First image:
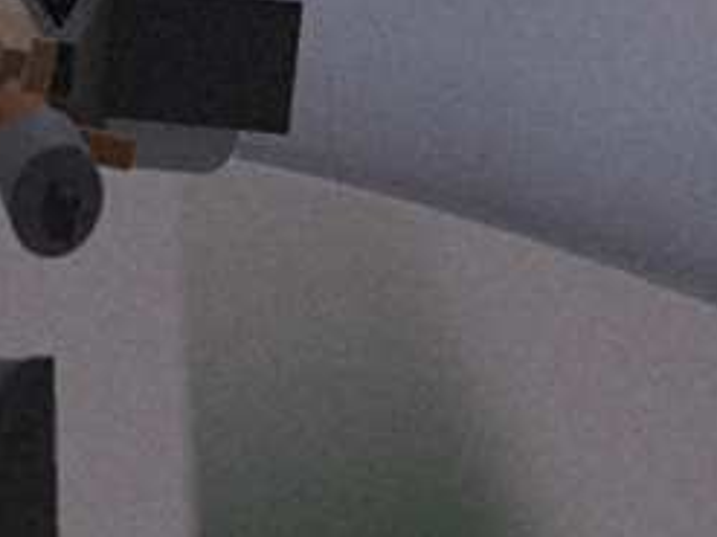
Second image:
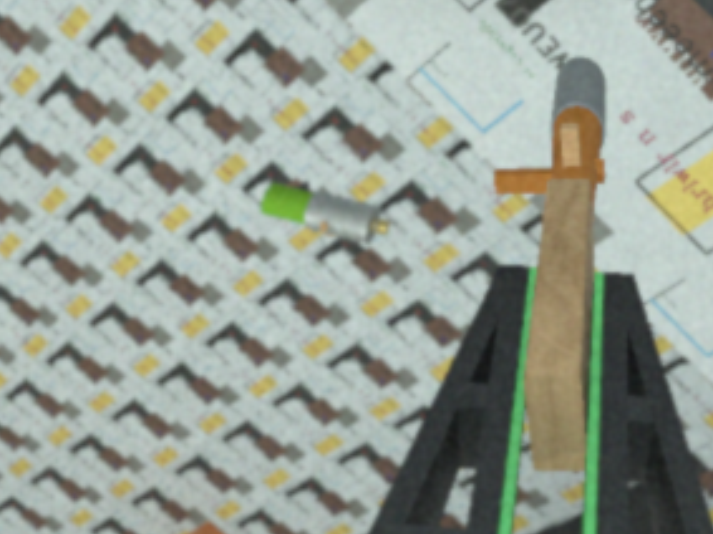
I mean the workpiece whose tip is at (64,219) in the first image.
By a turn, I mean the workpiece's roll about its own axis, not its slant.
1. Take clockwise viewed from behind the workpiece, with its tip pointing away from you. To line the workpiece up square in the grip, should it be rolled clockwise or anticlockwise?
clockwise
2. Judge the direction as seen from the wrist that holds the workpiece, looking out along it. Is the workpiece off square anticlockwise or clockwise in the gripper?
anticlockwise
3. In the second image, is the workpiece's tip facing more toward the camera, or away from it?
away
